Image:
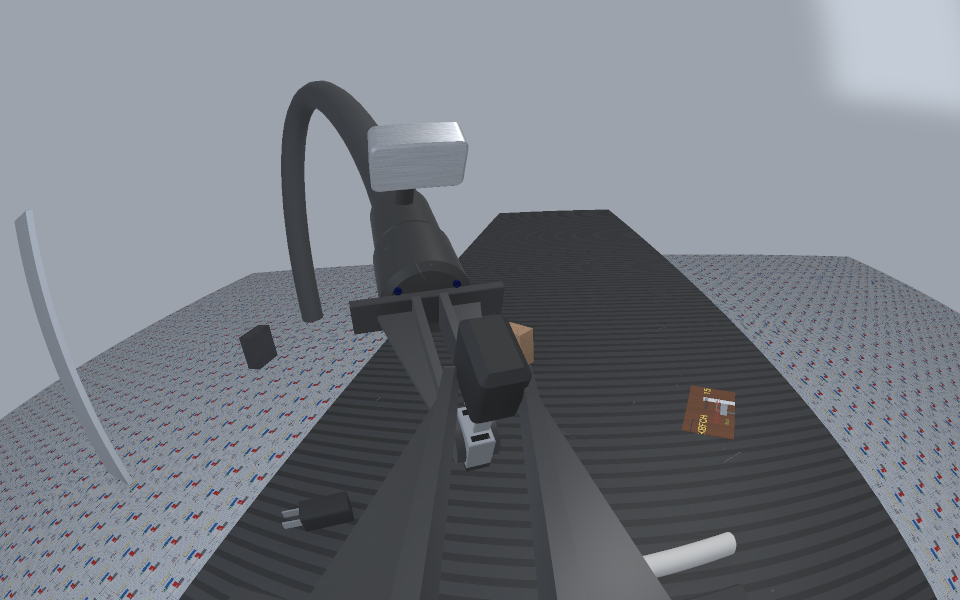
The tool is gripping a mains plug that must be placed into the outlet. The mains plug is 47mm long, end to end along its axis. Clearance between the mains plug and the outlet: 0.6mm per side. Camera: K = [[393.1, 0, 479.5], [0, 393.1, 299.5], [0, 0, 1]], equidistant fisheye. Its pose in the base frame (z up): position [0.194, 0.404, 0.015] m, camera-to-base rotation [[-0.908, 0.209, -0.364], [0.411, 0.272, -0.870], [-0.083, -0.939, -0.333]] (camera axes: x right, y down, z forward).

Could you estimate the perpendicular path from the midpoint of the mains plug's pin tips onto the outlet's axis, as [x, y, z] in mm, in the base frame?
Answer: [0.7, 1.5, -0.6]

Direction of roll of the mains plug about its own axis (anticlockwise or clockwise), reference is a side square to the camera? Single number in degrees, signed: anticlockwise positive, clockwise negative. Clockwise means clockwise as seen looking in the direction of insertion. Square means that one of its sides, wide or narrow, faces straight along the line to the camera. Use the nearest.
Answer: 30

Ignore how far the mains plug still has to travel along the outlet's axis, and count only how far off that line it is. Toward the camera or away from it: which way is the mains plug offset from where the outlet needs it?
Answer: Away

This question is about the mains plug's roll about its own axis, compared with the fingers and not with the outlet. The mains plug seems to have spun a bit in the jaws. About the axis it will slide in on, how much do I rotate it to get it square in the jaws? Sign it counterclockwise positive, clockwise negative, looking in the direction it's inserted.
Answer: -17°

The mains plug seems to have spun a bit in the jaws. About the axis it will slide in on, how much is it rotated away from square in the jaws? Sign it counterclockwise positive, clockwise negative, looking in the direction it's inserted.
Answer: 17°

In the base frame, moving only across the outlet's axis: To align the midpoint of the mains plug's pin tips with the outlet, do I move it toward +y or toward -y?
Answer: +y

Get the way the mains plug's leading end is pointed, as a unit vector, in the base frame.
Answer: [0.01, -0.47, -0.88]

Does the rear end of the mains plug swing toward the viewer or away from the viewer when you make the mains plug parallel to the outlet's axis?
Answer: away

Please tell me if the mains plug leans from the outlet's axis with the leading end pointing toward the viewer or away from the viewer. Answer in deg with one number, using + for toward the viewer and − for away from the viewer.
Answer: -4

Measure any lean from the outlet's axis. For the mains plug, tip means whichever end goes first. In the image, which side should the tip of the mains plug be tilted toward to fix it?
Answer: Right

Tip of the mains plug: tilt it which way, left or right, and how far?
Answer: 3° to the right

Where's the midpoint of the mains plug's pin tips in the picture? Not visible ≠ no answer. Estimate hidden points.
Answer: (476, 416)

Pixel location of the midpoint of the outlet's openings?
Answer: (475, 424)

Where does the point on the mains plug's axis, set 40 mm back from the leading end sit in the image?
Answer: (492, 356)

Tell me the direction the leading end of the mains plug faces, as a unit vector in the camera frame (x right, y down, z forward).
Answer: [-0.13, 0.70, 0.70]

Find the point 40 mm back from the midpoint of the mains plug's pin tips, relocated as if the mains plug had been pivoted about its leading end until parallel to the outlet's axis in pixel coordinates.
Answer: (486, 348)

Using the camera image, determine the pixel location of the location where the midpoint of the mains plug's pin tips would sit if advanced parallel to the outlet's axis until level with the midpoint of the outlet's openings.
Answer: (475, 420)
